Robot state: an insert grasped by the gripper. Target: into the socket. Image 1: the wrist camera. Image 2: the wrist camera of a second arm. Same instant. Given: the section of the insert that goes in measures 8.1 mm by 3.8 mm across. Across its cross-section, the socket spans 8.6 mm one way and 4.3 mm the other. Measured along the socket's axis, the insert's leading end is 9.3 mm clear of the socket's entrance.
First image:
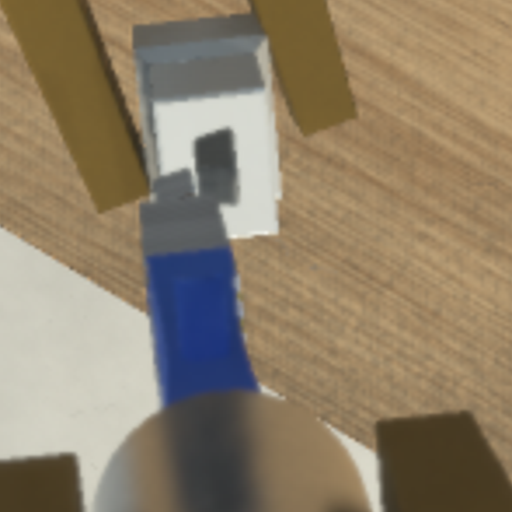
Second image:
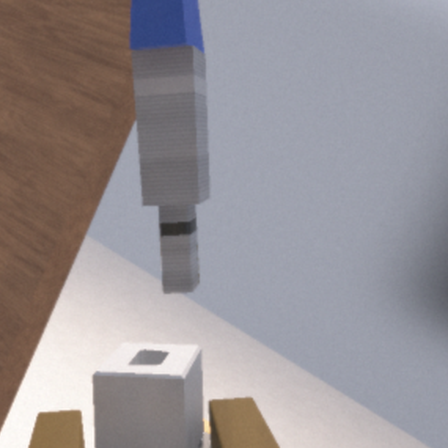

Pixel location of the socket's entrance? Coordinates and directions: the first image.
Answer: x=216, y=168
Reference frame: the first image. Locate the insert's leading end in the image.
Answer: x=175, y=206
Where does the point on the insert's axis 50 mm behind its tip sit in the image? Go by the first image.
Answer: x=220, y=469
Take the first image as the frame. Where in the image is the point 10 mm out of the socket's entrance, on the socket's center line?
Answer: x=223, y=205
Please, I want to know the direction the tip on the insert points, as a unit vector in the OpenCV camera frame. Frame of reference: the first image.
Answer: [-0.03, -0.27, 0.96]
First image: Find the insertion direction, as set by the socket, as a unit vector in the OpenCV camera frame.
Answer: [-0.01, -0.28, 0.96]
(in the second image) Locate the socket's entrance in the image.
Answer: x=149, y=357
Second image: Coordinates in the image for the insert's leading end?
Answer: x=182, y=288
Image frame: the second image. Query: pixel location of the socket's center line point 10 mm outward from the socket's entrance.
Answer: x=147, y=282
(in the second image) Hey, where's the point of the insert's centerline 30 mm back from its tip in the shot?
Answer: x=170, y=56
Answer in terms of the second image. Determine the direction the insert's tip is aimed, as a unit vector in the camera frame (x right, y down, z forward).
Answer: [0.06, 1.00, 0.04]
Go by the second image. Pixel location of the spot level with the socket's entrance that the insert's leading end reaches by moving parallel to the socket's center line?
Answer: x=184, y=359
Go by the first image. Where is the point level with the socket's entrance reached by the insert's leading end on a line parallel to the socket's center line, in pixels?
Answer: x=171, y=172
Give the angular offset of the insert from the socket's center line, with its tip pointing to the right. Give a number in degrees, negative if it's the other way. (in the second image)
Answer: +1
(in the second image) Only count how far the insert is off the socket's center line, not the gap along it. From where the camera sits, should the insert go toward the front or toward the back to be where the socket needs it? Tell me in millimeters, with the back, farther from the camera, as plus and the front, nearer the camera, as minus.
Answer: +0.9 mm
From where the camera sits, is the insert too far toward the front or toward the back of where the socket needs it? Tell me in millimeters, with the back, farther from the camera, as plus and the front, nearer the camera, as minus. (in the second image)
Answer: -0.9 mm
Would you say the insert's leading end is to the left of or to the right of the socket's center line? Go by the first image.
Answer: Left
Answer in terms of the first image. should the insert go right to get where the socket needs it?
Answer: yes
